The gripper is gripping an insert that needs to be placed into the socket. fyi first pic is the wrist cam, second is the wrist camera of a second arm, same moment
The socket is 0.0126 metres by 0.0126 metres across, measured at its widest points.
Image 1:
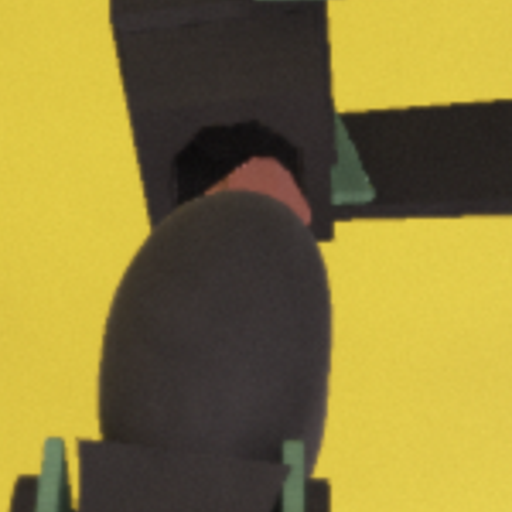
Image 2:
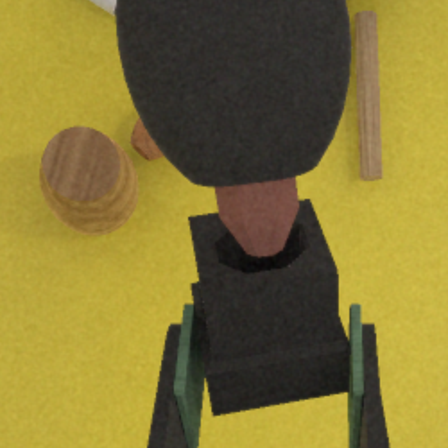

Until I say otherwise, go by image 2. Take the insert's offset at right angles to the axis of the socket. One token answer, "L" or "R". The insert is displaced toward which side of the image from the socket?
R
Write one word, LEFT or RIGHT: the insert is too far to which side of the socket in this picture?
RIGHT
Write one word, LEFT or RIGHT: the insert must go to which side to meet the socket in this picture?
LEFT
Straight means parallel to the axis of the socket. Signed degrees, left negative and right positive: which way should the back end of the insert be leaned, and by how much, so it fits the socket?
+2°
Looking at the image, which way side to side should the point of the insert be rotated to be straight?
Left
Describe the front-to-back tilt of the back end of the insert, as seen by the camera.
Leaning away from the camera
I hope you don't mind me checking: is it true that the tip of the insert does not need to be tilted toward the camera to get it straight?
Yes
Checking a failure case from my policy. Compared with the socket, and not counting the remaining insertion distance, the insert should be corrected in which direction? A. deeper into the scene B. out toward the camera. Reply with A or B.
A
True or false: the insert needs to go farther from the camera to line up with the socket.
True
